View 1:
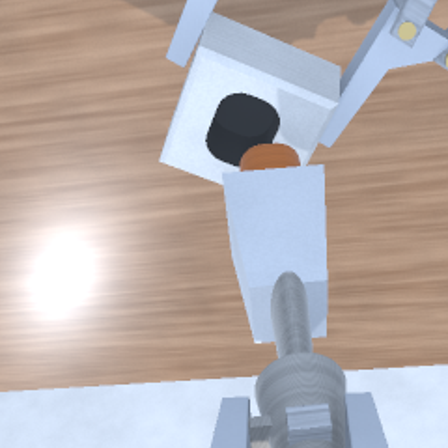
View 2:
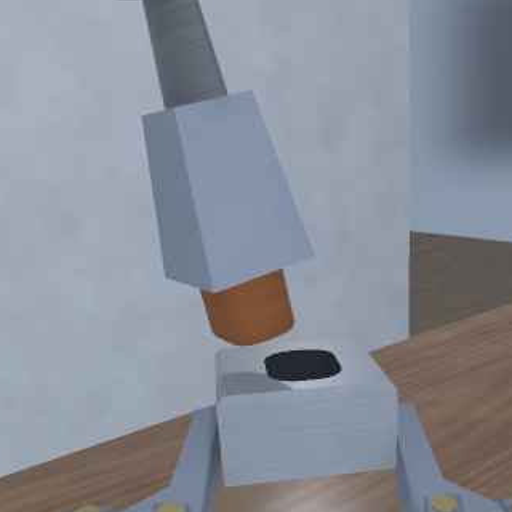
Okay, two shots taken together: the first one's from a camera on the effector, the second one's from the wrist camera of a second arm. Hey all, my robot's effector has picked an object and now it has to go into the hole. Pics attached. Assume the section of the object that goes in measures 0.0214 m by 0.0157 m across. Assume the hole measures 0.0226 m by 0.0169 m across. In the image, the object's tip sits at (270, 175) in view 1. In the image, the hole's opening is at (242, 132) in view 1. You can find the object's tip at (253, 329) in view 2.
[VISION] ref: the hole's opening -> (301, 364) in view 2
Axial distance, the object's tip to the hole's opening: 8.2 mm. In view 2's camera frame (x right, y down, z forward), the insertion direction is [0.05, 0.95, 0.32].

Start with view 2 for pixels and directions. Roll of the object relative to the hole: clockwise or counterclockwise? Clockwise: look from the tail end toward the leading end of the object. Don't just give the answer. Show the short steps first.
Across its leading end, its midline runs from (225, 340) to (280, 318)
Matched to the hole, that would run from (221, 337) to (284, 321)
So it's rolled about 24° counterclockwise
Answer: counterclockwise
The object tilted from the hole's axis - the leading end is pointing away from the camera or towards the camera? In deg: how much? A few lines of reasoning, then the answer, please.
If it were straight, the object would be seen about 75° from end-on
It's seen about 72° from end-on
Its tail end leans 75 - 72 = 3° towards the camera, so its leading end points away from the camera
Answer: 3° away
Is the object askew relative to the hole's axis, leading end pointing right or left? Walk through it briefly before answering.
Leading end at (253, 329)
50 mm back along its center line: (194, 102)
If it were straight, that would be at (234, 97)
The difference has a component of 39.2 px left
At about 4.89 px/mm, that's 39.2 / 4.89 = 8.0 mm
Its tail end leans asin(8.0 / 50) = 9° that way, so its leading end points right
Answer: right
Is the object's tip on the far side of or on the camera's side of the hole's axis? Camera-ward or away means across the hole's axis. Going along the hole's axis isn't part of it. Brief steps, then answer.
View 2: leading end at (253, 329), hole at (301, 364)
View 1: leading end at (270, 175), hole at (242, 132)
Let g be the gap along the axis, d the offset away from view 2's camera, and s the offset to the right in view 2
s ≈ -10.7 mm
In view 2 it looks 8.7 mm out along the axis: 0.95 g + 0.31 d + 0.01 s = 8.7
In view 1 it looks 9.4 mm out along the axis: 0.57 g + 0.8 d - 0.21 s = 9.4
Solving: g = 8.3 mm, d = 3.0 mm
Answer: far side
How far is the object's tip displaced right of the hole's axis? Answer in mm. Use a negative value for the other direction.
-10.7
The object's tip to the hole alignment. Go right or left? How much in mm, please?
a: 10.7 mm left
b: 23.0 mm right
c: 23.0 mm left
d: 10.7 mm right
d
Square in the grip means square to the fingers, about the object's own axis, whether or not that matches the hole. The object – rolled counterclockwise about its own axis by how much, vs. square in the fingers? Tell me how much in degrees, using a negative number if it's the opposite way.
0
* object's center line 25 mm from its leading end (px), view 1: (279, 238)
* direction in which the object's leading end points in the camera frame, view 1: [-0.11, -0.75, 0.65]
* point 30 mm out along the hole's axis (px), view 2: (294, 233)
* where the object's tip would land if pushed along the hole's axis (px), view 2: (256, 363)
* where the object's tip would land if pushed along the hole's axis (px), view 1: (273, 157)
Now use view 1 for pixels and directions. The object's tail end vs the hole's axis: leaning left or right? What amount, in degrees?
10° right
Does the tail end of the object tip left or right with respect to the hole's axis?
right
